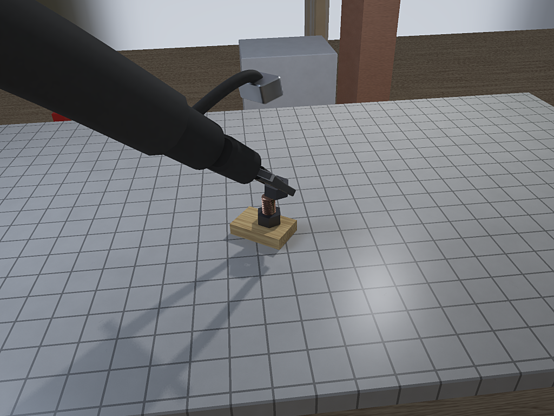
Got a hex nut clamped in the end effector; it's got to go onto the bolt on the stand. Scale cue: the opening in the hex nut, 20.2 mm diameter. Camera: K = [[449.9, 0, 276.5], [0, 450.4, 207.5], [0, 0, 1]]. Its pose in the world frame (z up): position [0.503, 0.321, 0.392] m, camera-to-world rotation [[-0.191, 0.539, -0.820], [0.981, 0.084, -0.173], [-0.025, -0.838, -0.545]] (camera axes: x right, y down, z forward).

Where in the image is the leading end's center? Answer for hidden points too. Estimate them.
(276, 192)
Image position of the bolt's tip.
(268, 196)
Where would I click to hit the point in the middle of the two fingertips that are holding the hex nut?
(280, 187)
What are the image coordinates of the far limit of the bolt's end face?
(268, 192)
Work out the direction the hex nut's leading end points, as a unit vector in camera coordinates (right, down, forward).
[-0.04, 0.81, 0.59]
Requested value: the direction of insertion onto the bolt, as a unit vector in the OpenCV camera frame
[0.02, 0.84, 0.55]
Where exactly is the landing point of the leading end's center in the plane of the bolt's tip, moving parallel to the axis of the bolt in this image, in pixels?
(276, 197)
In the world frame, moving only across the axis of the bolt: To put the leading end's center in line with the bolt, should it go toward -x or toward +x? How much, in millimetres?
Unclear from this view: probably between 11 mm -x and 1 mm +x. A closer look or another angle would help.
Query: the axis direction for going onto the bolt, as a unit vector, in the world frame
[0.00, 0.00, -1.00]
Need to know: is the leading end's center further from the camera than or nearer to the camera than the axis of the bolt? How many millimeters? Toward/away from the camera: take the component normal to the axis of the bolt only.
Can't tell exactly from this view: somewhere between 8 mm nearer and 3 mm further. A closer look or another angle would help.
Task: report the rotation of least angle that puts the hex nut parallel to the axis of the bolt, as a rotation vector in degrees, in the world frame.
[4, -2, 0]
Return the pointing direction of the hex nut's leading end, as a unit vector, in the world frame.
[-0.04, -0.08, -1.00]
